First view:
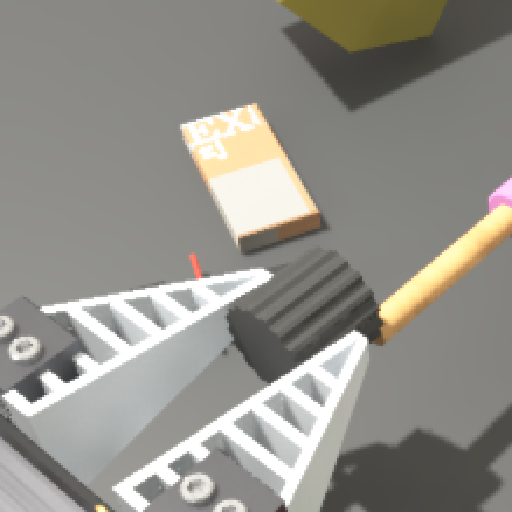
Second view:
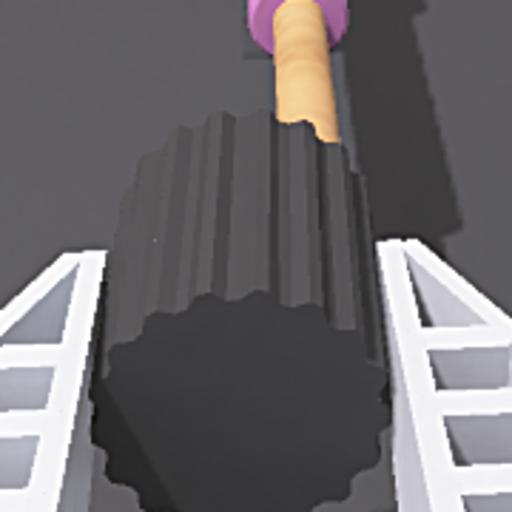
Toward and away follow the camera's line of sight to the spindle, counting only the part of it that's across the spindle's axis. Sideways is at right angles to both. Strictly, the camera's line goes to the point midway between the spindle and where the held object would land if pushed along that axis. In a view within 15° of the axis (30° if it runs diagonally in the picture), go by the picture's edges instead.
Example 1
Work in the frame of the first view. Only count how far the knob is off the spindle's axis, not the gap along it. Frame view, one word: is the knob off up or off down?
up
